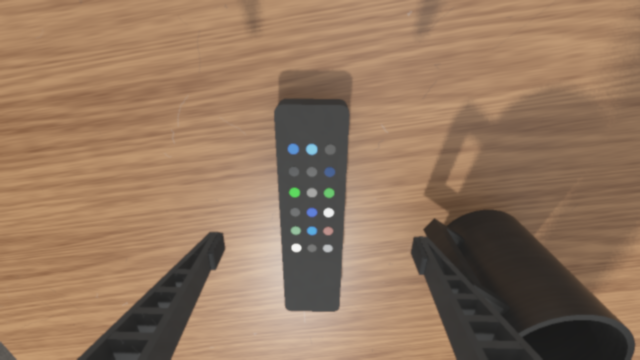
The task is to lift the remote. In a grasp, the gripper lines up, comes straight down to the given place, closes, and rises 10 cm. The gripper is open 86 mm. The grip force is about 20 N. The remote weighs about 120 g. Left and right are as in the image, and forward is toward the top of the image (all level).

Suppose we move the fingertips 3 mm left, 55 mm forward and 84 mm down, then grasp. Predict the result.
The fingers miss it, and close on air.

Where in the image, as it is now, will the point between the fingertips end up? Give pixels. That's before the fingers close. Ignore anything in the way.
[315, 88]

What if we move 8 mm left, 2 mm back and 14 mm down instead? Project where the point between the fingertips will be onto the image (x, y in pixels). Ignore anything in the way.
[302, 228]

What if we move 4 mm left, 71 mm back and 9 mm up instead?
[311, 359]

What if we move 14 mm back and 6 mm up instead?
[317, 276]

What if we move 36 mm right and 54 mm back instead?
[385, 325]

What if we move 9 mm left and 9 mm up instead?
[295, 255]

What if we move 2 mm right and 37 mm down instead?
[322, 201]

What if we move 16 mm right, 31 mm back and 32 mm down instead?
[345, 251]

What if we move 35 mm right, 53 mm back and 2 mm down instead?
[383, 319]
